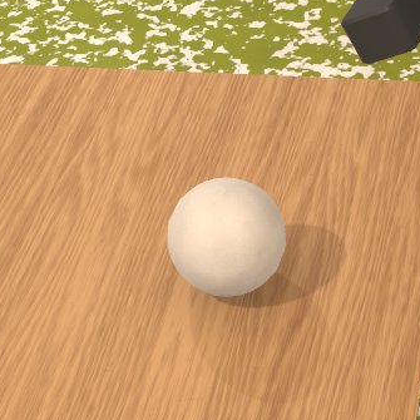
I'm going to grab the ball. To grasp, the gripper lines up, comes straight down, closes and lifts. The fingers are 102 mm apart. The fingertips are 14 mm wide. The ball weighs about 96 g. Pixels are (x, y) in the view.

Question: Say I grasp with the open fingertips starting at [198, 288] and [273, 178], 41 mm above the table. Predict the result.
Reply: It's held firmly, and lifts cleanly.
